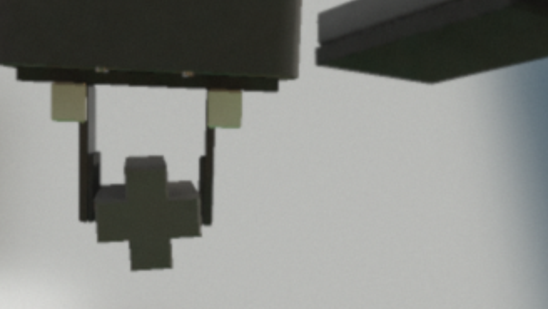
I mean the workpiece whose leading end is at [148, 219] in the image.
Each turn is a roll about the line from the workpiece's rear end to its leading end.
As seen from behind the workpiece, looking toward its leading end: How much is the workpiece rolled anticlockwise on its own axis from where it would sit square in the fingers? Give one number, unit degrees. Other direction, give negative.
-4
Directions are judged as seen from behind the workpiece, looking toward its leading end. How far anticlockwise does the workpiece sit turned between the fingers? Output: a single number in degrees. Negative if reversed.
-4
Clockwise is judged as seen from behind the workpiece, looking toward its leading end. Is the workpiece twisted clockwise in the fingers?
Yes
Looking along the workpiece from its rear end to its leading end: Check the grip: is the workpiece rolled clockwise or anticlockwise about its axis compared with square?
Clockwise
